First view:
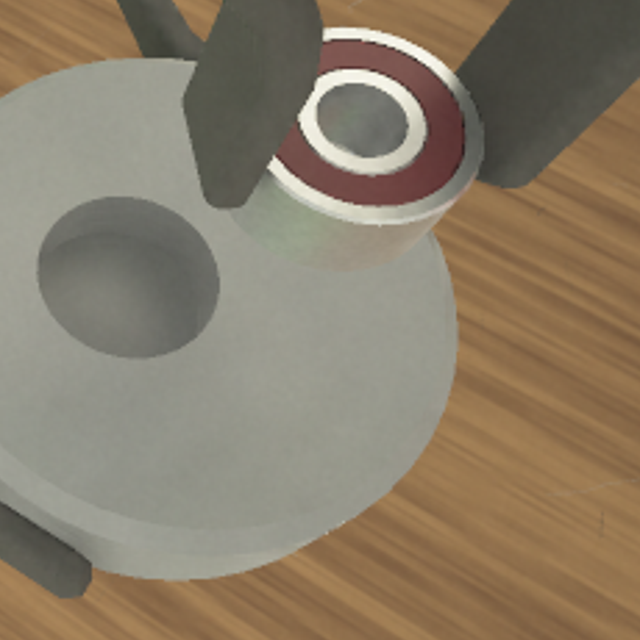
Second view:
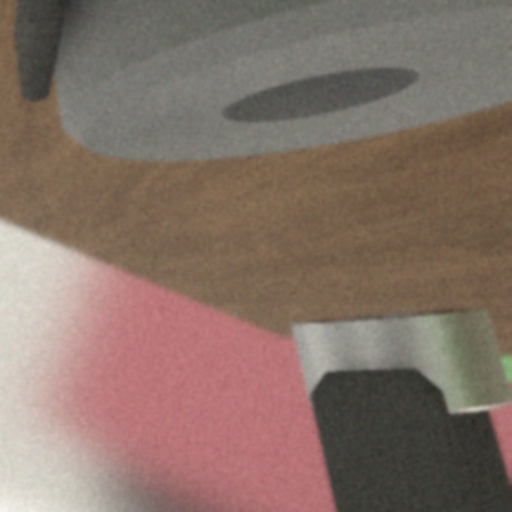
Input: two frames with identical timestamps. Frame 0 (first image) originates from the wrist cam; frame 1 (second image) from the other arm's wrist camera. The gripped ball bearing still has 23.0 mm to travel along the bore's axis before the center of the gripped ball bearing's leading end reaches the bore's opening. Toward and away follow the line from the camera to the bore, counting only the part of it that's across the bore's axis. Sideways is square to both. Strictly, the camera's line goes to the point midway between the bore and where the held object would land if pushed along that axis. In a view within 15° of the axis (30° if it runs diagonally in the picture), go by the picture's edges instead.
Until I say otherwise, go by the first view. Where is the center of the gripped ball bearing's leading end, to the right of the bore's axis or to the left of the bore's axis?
right
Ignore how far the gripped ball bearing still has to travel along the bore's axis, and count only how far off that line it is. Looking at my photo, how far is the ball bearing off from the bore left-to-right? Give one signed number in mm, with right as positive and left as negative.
+11 mm
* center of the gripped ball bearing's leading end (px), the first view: [323, 174]
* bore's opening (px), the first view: [127, 274]
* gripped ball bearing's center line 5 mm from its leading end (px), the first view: [344, 144]
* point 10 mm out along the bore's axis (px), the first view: [147, 233]
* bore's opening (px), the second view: [315, 97]
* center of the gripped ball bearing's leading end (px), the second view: [383, 316]
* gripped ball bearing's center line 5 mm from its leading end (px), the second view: [396, 364]
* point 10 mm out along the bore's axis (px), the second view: [340, 190]
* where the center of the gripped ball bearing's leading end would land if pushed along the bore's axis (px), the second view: [330, 117]
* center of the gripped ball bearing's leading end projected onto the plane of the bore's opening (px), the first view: [246, 281]
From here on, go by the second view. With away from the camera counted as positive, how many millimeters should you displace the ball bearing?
-12 mm
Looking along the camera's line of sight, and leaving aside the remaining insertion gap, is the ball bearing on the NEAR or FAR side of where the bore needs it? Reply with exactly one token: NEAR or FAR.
FAR
